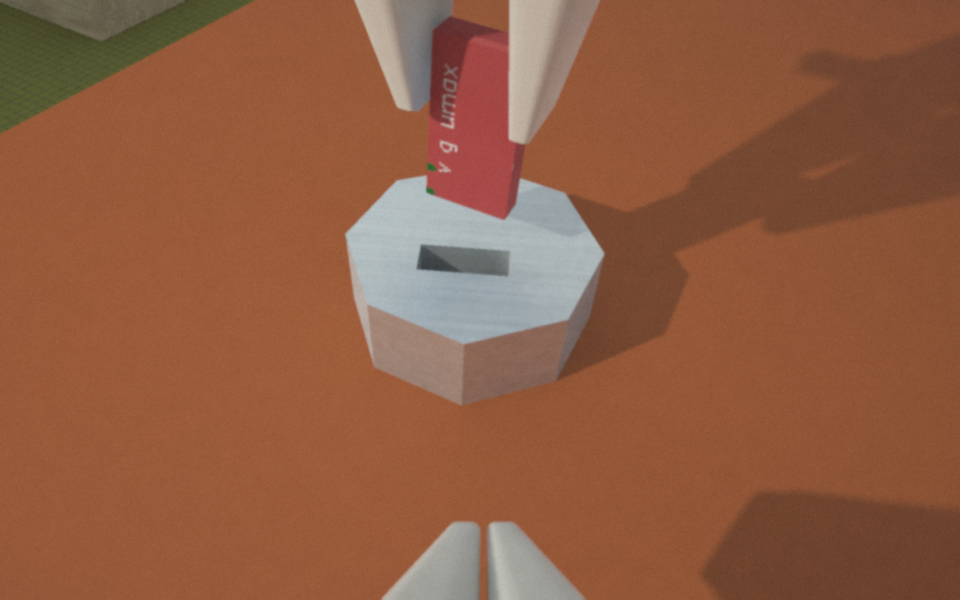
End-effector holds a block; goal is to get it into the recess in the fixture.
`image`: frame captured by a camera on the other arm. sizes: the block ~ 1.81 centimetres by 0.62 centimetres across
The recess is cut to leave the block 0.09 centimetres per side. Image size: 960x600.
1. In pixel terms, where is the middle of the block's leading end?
[470, 201]
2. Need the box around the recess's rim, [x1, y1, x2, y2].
[416, 244, 510, 276]
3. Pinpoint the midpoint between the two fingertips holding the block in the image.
[476, 109]
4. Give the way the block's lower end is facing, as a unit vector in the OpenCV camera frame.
[-0.09, 0.69, 0.72]
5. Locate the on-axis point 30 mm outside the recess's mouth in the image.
[467, 143]
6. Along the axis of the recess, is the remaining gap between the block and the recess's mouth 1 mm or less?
no
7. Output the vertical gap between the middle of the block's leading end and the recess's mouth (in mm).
11.6
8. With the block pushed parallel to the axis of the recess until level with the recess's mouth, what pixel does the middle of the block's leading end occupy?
[469, 241]
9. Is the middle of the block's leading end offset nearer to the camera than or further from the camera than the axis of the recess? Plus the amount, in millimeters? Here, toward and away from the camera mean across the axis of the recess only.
5.9 mm further
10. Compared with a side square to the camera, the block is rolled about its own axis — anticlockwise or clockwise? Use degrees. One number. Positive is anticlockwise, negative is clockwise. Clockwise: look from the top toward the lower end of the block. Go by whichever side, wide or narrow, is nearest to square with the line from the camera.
-21
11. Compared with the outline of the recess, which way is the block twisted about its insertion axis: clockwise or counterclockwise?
It's twisted clockwise.
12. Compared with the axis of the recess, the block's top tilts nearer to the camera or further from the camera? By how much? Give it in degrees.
1 degree further
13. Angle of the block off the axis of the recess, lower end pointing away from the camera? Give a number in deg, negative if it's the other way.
-1
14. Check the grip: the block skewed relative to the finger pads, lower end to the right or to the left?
left
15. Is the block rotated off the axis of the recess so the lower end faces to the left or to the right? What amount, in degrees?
3 degrees left
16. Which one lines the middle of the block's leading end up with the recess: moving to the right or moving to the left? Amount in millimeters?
1.0 mm left
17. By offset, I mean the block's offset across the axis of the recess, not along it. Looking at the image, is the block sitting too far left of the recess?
No
